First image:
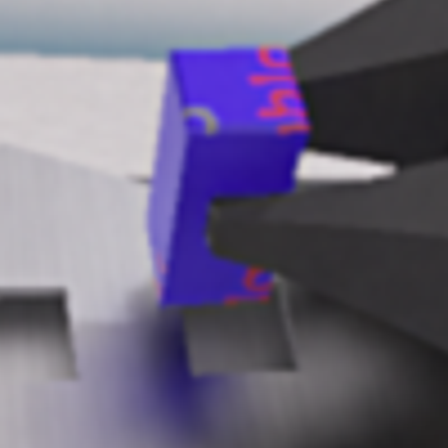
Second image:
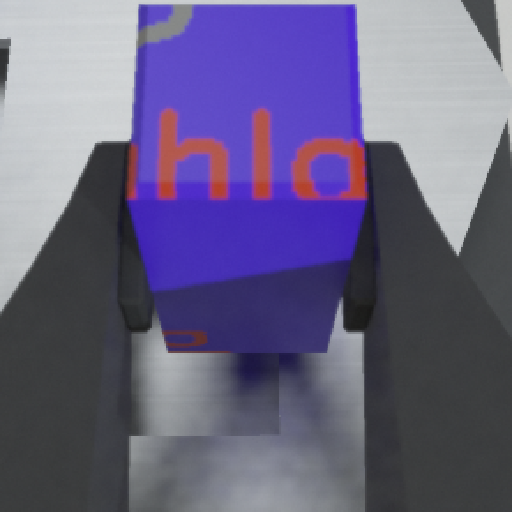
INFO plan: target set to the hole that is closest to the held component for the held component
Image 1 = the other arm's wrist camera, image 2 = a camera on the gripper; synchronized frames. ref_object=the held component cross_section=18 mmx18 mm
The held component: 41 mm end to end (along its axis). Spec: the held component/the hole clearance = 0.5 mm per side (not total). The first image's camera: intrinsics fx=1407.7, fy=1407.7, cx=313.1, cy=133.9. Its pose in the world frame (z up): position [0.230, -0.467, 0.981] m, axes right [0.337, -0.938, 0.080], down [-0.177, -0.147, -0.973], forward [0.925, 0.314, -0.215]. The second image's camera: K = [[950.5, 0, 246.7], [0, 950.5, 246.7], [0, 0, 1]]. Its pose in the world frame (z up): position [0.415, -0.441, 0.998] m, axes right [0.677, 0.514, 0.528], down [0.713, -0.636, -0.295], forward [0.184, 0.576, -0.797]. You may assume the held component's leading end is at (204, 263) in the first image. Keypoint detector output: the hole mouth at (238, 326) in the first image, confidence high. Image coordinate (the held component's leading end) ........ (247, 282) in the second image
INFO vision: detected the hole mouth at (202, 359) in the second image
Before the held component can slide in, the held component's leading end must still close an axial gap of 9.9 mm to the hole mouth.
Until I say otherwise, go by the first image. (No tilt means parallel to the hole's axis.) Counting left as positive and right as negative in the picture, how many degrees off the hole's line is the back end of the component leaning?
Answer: 4°

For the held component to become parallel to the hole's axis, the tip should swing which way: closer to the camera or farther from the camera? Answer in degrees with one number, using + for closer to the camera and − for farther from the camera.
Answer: -1

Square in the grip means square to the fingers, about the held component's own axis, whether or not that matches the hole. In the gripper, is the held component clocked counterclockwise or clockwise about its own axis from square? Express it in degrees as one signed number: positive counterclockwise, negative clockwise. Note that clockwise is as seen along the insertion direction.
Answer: 0

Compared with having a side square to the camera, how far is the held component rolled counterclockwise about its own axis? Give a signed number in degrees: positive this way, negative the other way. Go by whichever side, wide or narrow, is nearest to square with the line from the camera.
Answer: 17

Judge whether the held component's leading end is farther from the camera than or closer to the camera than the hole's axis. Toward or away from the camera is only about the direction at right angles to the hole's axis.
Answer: farther

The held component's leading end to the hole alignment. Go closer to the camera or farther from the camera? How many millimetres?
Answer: 2.7 mm closer

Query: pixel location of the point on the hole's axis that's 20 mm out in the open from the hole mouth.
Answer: (262, 253)

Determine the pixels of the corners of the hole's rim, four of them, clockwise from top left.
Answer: (176, 283), (281, 280), (302, 370), (192, 375)

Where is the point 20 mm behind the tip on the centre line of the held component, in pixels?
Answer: (219, 182)

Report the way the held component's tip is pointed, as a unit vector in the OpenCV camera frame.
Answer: [-0.17, 0.71, 0.69]

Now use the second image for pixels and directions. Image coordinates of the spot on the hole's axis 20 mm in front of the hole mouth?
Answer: (187, 314)

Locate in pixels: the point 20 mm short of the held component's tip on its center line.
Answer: (247, 208)

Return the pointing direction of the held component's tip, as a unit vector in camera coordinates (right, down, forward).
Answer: [0.00, 0.40, 0.92]

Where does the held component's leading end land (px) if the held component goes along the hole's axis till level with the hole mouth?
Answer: (249, 306)

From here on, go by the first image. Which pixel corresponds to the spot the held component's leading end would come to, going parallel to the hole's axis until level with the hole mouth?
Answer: (194, 299)
